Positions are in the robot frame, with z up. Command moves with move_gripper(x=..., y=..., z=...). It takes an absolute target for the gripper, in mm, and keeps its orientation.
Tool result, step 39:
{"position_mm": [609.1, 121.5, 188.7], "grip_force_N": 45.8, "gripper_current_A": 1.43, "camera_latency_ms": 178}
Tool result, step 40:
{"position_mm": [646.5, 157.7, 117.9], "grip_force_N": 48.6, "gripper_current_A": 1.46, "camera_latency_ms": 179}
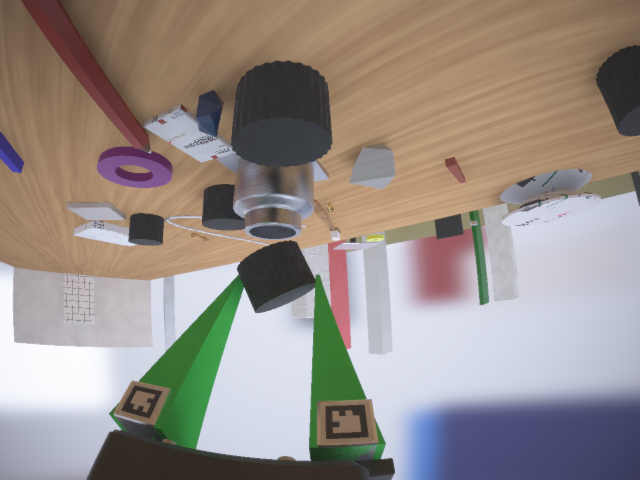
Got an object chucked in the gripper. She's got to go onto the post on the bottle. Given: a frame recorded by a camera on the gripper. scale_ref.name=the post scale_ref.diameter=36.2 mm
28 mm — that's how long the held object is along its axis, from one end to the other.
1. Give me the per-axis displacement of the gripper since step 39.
[37.4, 36.2, -70.8]
